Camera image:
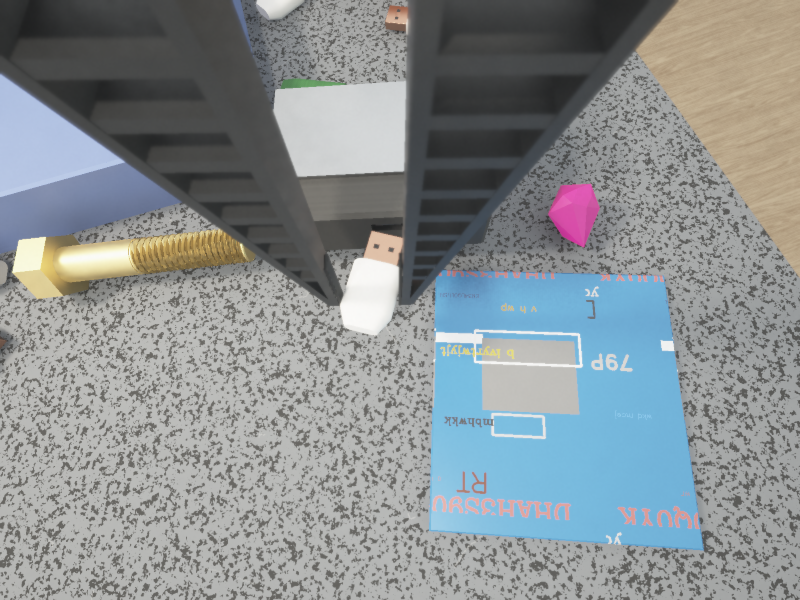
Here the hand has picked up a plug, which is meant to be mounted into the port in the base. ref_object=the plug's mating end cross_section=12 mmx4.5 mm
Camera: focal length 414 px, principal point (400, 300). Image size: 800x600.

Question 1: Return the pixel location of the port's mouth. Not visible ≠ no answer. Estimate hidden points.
(388, 227)
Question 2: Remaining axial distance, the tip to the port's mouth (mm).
7 mm
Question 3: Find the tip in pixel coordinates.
(388, 237)
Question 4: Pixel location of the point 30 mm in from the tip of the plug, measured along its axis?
(365, 314)
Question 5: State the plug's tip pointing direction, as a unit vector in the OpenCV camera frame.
[0.24, -0.91, 0.34]
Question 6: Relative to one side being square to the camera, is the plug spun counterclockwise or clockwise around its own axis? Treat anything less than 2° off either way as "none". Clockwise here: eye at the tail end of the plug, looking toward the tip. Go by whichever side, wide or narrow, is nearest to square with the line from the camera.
counterclockwise
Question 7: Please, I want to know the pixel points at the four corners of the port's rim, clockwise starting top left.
(370, 224), (404, 223), (405, 229), (372, 231)
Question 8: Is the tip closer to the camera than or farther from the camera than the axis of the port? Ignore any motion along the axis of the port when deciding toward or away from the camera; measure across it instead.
closer
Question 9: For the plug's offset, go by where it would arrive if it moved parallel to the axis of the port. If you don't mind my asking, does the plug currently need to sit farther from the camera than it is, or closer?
farther
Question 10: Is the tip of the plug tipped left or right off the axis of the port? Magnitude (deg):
right, 15°
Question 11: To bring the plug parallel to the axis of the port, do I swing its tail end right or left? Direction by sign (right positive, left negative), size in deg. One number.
15
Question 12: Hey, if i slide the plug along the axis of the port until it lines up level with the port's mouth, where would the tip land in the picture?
(387, 219)
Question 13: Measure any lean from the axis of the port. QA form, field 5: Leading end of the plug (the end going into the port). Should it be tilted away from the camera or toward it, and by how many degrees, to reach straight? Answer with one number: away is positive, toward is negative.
-3°
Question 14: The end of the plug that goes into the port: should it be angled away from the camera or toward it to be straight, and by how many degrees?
Toward the camera, 3°
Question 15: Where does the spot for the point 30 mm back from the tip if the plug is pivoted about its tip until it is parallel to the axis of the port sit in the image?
(389, 318)
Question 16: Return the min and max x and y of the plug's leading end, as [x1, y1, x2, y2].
[371, 230, 404, 243]
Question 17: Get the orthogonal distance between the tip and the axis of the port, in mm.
6 mm
